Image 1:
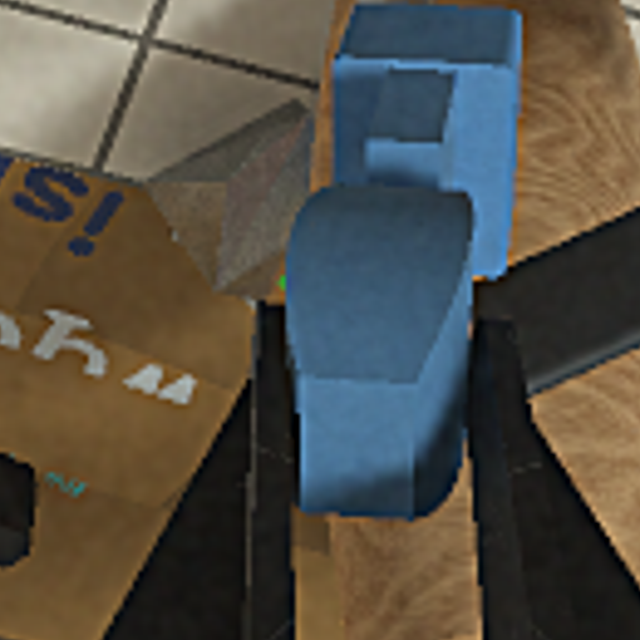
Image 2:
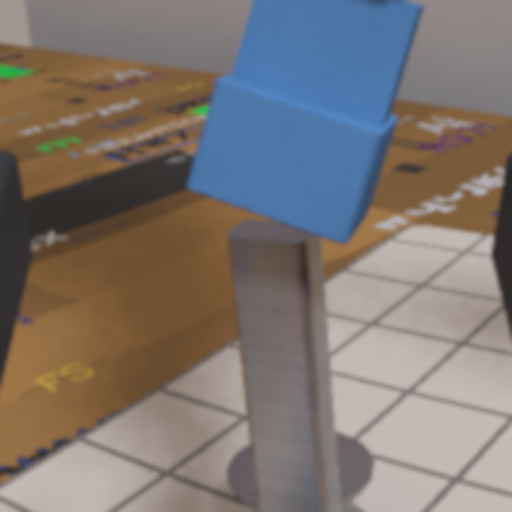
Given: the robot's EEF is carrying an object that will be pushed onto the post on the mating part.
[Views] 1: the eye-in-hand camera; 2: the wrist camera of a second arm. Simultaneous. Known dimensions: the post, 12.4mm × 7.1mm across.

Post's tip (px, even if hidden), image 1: (398, 87)
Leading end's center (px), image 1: (435, 107)
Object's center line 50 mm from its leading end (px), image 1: (376, 363)
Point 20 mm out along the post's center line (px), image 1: (402, 227)
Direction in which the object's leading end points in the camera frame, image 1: [0.10, -0.49, 0.86]
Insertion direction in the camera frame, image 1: [-0.03, -0.76, 0.65]
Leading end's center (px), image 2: (279, 203)
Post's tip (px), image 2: (273, 230)
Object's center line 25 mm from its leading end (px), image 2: (332, 25)
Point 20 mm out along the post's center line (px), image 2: (260, 92)
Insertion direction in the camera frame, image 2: [0.09, 0.96, 0.25]
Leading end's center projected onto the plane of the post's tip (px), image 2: (283, 240)
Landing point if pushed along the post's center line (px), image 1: (433, 70)
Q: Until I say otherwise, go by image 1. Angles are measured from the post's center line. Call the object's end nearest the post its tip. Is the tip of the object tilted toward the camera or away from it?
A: away
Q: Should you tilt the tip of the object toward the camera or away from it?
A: toward
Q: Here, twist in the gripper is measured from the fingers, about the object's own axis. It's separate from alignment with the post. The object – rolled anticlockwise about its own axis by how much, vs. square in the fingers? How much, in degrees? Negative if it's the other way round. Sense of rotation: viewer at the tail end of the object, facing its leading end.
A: 6.6
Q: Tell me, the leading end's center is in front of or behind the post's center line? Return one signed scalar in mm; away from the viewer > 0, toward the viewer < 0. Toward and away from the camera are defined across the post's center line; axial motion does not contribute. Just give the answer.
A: -2
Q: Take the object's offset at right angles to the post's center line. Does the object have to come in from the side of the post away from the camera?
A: No
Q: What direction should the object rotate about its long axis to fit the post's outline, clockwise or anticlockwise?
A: Clockwise
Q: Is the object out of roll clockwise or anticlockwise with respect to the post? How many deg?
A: Anticlockwise, 10.4 deg
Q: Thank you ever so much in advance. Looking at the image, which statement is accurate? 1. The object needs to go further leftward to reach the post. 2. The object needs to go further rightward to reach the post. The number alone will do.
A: 1
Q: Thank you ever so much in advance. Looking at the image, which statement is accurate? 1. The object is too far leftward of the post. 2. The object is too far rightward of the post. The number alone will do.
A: 2
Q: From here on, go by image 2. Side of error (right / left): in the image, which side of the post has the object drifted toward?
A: Right
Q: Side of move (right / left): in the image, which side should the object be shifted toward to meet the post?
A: Left
